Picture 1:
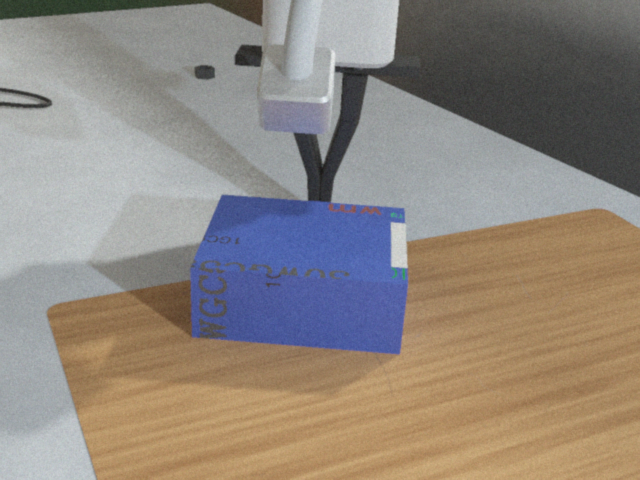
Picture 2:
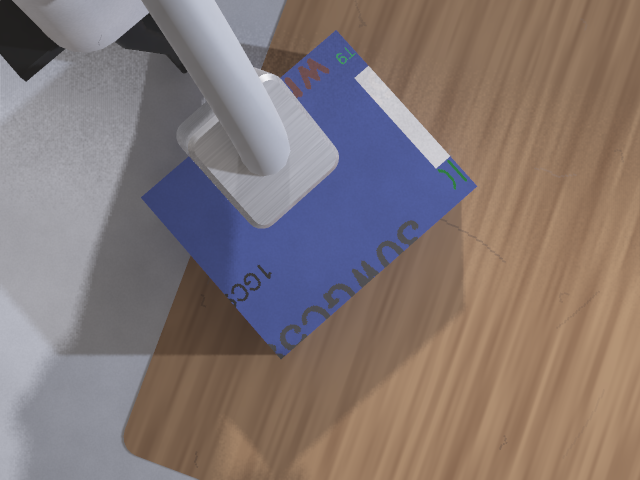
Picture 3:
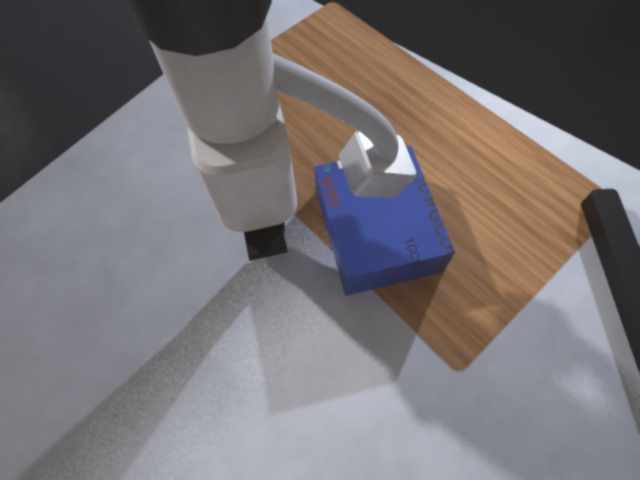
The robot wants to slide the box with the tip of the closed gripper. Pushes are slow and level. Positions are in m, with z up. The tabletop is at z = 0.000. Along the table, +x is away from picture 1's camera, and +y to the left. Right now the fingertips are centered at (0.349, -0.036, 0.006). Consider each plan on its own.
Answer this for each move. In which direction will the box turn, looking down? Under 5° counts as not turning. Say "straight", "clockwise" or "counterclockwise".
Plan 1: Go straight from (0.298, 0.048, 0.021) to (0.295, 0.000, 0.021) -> clockwise
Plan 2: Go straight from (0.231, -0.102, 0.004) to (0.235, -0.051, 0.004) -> clockwise
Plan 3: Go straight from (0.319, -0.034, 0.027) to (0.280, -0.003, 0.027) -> counterclockwise
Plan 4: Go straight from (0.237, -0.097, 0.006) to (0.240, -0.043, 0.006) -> clockwise
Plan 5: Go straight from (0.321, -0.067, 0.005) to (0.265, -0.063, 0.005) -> clockwise
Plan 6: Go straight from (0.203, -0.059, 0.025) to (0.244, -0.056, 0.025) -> counterclockwise
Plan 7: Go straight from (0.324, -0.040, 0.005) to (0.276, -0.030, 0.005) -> straight
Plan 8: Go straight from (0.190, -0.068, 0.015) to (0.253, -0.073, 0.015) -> counterclockwise
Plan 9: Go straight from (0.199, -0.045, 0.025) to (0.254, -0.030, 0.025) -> straight
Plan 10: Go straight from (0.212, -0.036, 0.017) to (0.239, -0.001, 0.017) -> clockwise
